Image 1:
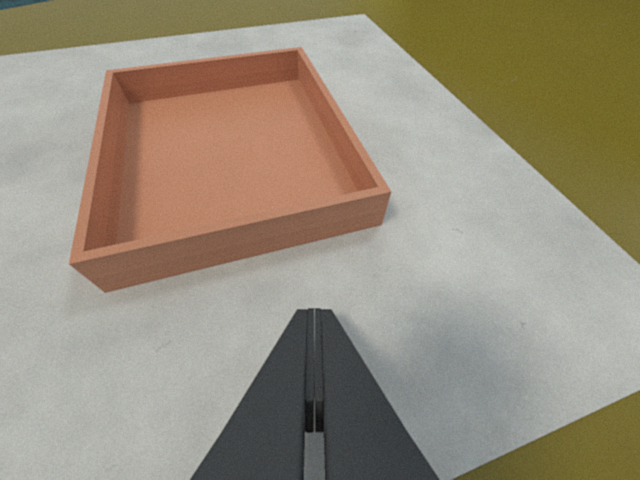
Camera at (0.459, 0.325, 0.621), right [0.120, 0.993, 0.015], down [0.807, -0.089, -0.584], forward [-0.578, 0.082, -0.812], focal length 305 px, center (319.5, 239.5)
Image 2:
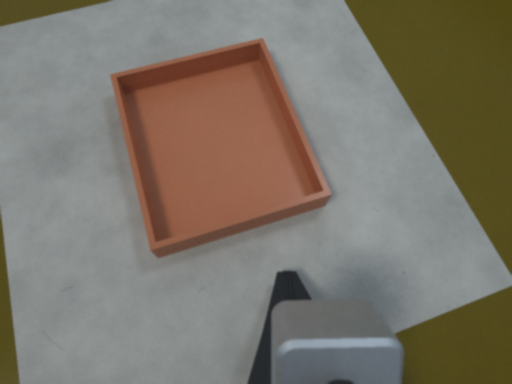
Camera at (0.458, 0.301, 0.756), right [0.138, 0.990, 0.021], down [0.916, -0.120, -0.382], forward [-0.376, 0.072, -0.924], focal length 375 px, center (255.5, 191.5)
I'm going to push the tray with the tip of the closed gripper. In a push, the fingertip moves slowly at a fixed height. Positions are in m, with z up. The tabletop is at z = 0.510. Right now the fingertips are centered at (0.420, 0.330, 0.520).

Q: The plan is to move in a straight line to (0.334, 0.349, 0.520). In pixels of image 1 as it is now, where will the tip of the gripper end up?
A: (332, 154)

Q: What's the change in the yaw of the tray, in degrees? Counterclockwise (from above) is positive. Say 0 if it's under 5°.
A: 22

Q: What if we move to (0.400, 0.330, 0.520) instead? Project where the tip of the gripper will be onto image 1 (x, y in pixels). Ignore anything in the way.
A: (308, 268)

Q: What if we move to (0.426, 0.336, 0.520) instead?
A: (335, 335)
